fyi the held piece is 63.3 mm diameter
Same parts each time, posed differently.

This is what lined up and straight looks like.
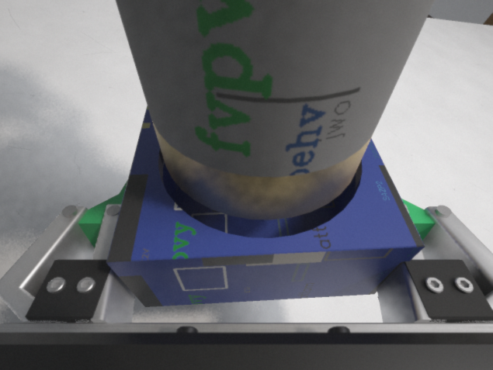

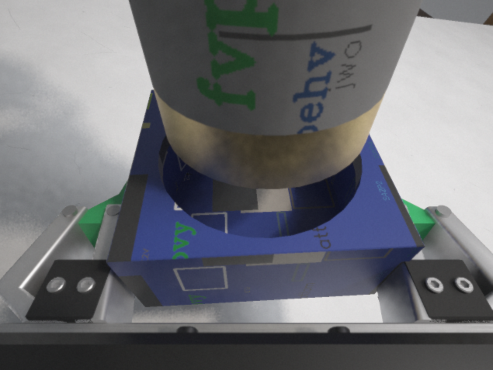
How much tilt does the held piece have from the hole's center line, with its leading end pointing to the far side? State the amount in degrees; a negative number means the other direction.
-2
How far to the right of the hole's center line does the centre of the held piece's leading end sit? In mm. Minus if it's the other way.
+1.0
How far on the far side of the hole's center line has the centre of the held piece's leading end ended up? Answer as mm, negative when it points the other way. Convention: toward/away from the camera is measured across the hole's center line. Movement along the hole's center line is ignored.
+4.0
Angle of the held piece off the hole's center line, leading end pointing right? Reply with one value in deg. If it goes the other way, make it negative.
+1
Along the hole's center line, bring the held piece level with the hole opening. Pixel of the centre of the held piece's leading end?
(263, 141)
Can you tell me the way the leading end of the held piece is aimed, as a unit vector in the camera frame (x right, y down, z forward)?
[0.01, 0.65, 0.76]

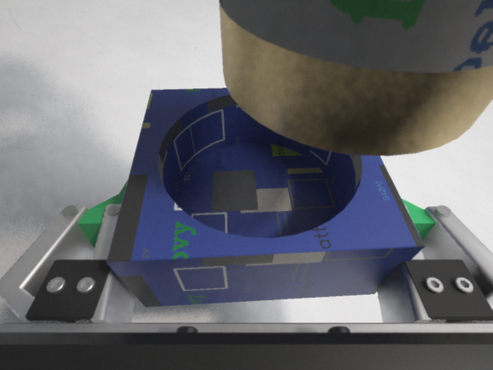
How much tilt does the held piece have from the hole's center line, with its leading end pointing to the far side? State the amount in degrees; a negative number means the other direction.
0
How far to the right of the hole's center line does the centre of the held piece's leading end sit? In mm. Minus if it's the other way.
+20.5
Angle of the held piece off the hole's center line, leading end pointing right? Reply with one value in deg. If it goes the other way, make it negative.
0
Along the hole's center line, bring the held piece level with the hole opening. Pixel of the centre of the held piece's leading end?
(320, 151)
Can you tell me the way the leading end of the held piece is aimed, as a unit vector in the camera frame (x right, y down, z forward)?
[-0.01, 0.63, 0.78]

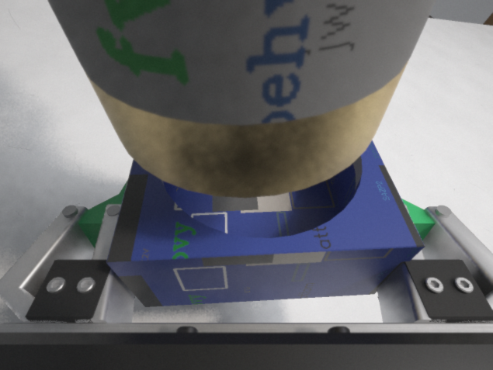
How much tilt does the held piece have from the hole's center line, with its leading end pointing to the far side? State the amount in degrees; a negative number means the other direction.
+2
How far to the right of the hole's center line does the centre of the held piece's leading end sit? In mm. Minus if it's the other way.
-4.5
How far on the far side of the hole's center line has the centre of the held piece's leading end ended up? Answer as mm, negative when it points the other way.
-9.5
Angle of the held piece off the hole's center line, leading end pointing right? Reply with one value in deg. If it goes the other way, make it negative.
+2
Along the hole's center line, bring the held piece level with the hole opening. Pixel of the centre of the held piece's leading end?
(245, 169)
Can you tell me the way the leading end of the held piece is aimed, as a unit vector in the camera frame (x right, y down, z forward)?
[0.03, 0.60, 0.80]

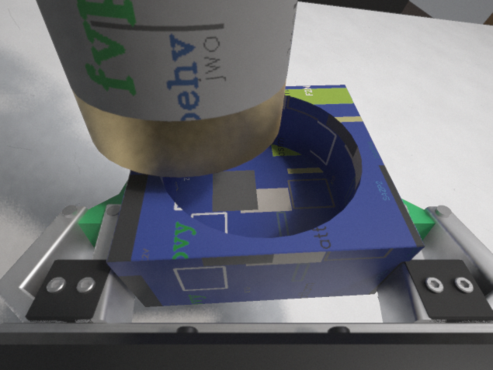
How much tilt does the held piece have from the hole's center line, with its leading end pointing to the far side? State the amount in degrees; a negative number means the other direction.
-7
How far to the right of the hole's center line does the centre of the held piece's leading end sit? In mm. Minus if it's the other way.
-23.7
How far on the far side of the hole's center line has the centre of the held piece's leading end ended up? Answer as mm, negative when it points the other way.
+11.6
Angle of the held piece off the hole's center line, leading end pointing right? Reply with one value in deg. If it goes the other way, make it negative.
-2
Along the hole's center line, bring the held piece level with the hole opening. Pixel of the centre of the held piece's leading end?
(191, 130)
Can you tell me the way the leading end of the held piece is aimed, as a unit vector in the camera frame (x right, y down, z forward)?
[-0.04, 0.72, 0.69]

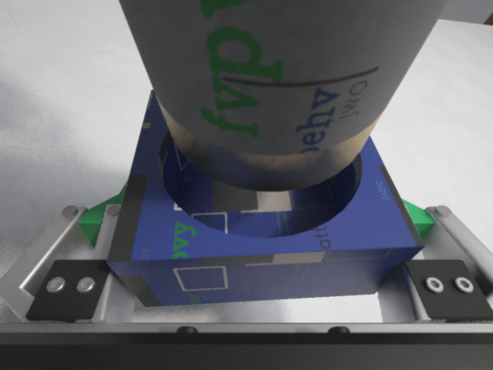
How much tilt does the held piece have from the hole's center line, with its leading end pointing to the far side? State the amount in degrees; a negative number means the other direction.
+11
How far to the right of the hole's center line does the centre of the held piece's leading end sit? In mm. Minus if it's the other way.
+1.6
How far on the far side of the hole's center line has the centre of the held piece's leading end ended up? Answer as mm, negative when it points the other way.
+6.0
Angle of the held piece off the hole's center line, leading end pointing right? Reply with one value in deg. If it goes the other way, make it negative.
0
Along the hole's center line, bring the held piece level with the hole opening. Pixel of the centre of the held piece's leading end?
(265, 137)
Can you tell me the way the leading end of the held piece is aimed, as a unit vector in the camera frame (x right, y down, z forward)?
[0.02, 0.47, 0.88]
